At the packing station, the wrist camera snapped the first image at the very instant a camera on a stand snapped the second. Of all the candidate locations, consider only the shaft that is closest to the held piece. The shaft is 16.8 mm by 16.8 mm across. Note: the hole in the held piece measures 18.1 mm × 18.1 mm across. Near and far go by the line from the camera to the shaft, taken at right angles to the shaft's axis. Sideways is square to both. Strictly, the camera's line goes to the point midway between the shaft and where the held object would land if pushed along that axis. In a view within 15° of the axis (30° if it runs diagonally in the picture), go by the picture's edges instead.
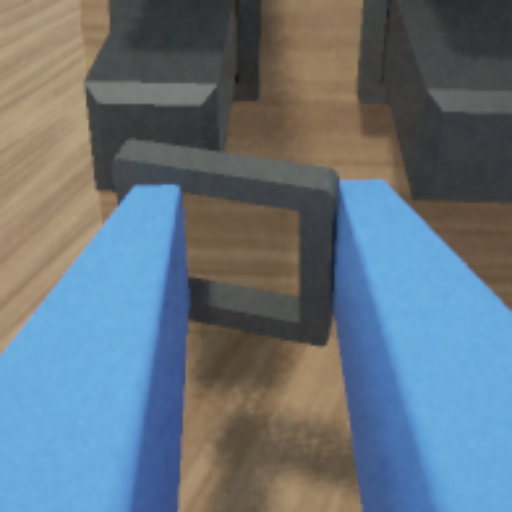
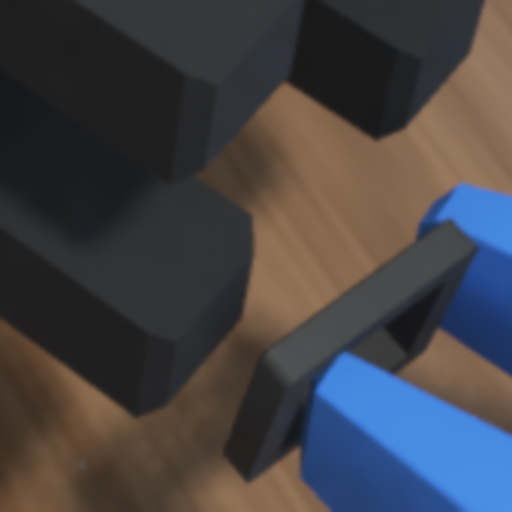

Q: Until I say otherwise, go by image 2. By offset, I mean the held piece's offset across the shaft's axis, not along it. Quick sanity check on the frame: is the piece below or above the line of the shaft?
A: Above

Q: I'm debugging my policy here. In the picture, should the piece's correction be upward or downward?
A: Downward

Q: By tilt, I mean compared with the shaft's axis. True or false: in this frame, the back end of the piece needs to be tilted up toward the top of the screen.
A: True

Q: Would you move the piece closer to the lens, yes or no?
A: Yes

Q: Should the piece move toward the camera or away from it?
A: toward
